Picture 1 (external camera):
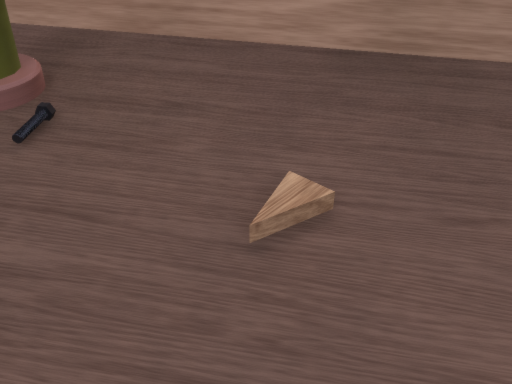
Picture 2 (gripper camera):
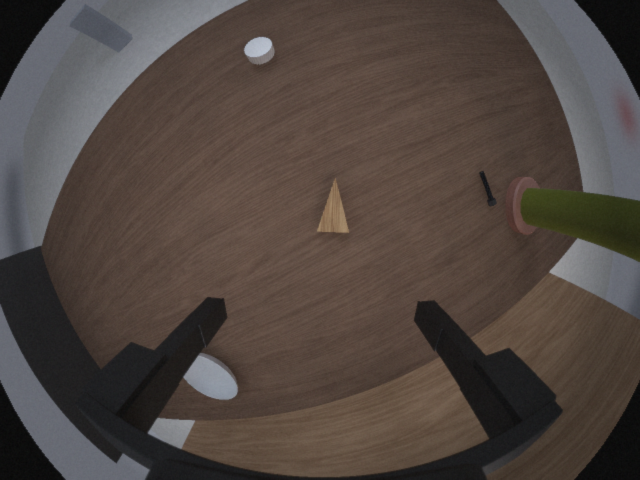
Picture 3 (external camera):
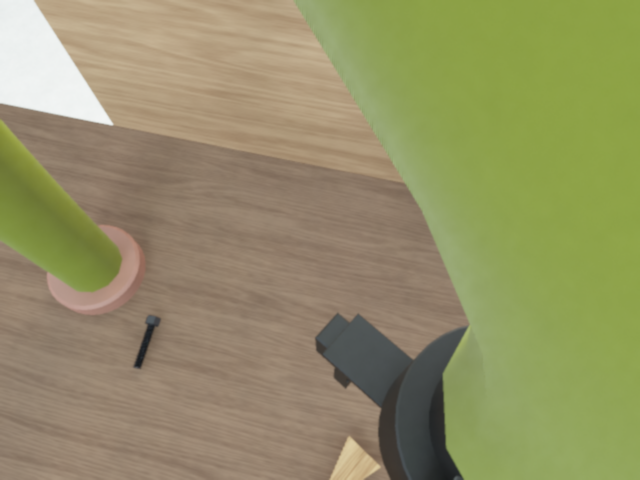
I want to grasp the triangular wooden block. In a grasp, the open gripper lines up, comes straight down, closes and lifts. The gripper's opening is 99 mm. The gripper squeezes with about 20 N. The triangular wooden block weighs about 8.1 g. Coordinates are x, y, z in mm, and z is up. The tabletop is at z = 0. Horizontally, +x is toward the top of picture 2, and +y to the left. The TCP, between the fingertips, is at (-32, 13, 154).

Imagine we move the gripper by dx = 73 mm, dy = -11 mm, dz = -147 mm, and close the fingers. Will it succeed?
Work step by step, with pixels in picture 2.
Open fingertips: (286, 180) and (376, 181)
Their height above the table: 7 mm
Way in: clear.
The fingers overlap it by 6 mm from their tips.
Width at the pads: 4 mm
Once gripped, the pads press on it about 15° from head-on.
Weight: about 8.1 g
Center of mass: (333, 213), 35 mm horizontally from the middle of where it's gripped
The pads can hold that.
Answer: Yes.

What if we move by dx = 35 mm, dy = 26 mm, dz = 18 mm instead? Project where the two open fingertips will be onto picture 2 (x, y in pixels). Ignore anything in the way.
(153, 251) and (384, 257)

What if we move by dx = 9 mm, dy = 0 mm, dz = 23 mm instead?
(202, 315) and (438, 319)

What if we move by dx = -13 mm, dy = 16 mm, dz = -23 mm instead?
(221, 306) and (374, 312)

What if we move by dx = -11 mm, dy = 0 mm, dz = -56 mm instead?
(256, 284) and (385, 286)

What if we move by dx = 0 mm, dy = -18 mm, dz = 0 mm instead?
(257, 310) and (443, 307)

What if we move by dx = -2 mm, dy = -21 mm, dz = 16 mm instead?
(257, 332) and (462, 324)

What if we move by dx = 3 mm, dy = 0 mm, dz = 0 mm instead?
(225, 303) and (416, 305)

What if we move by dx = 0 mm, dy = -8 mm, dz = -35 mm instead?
(258, 283) and (407, 284)
